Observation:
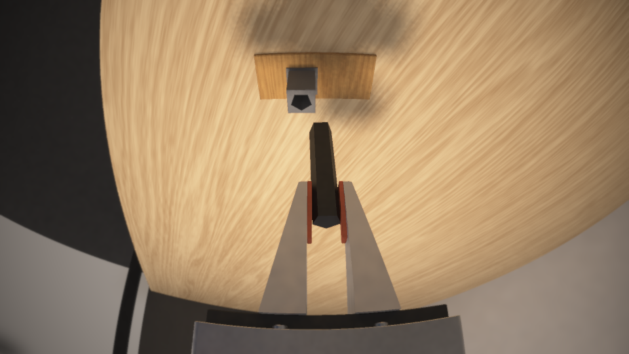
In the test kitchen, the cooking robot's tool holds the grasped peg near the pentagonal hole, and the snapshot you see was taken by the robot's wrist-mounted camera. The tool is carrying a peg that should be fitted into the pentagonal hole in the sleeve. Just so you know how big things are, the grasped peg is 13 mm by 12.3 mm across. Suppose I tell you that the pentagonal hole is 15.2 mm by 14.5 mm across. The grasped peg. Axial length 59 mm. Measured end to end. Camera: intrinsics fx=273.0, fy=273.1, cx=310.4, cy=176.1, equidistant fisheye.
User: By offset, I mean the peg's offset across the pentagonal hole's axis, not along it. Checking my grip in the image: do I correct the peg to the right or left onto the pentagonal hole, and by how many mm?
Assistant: Left, 12 mm

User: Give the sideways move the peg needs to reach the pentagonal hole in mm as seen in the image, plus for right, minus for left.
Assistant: -12 mm

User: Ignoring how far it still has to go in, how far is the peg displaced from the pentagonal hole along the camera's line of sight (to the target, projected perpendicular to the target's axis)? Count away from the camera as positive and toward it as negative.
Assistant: -12 mm

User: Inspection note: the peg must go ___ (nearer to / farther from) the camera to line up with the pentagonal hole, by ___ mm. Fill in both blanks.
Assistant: Farther from, 12 mm

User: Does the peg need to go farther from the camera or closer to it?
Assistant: Farther from the camera, by 12 mm.
